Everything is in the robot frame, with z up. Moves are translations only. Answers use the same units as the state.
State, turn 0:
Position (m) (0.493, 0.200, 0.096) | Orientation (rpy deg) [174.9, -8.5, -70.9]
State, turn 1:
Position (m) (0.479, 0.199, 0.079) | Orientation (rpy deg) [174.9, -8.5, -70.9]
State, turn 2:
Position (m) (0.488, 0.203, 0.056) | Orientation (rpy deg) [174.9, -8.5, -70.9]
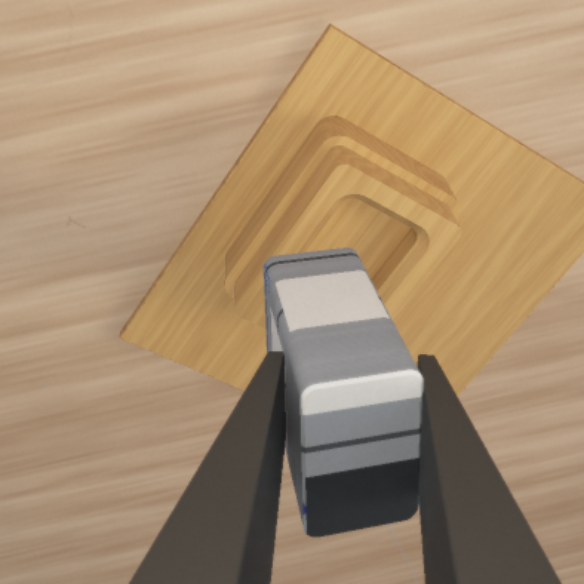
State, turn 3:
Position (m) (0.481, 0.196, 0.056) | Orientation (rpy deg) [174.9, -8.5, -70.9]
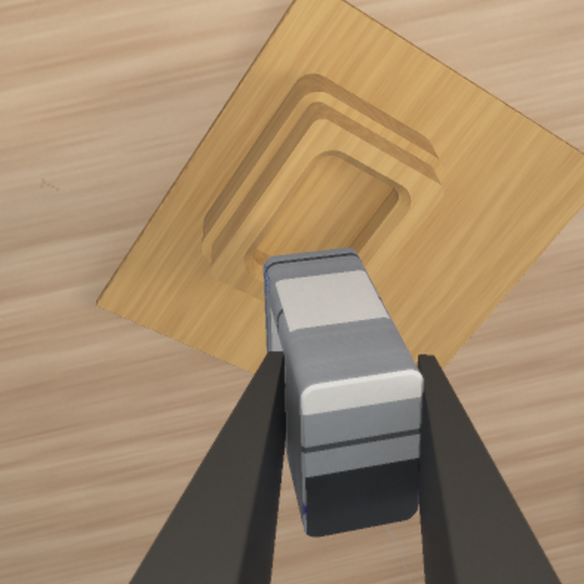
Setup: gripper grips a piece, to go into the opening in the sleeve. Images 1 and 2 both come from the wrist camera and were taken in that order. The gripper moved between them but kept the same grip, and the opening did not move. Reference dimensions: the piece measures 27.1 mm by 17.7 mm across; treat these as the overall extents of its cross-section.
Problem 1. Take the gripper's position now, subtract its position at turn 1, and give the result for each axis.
(0.002, -0.003, -0.023)
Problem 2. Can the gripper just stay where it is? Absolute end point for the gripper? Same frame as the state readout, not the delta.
(0.481, 0.196, 0.056)
